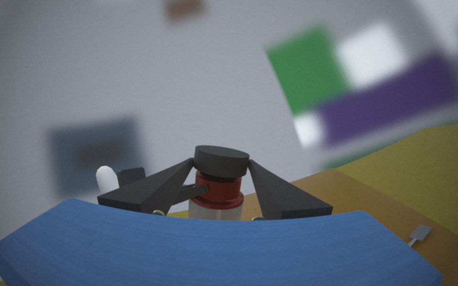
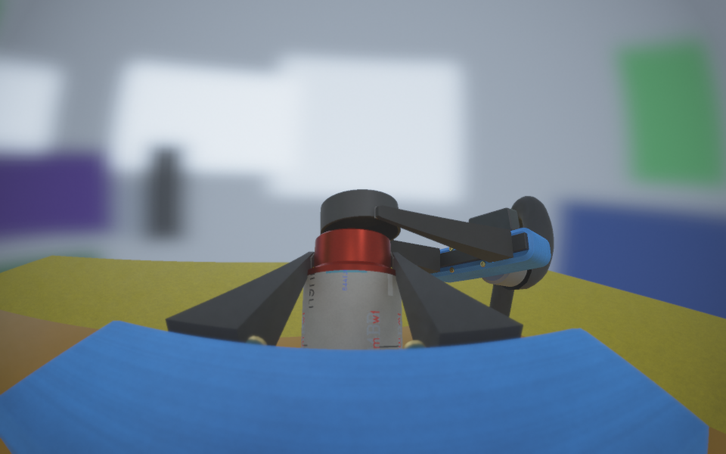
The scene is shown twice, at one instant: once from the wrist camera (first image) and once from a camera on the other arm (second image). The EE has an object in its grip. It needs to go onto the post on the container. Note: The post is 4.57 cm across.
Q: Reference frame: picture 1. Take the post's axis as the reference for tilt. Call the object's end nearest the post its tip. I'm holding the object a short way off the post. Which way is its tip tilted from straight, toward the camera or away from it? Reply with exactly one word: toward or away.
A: toward
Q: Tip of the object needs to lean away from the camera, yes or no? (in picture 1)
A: Yes
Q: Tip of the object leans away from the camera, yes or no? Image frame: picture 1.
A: No
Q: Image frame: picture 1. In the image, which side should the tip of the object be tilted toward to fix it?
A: Right
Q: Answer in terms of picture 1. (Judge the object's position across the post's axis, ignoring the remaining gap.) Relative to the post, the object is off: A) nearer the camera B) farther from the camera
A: A
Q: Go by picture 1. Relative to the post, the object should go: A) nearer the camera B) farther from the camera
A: B
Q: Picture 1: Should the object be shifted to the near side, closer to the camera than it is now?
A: No
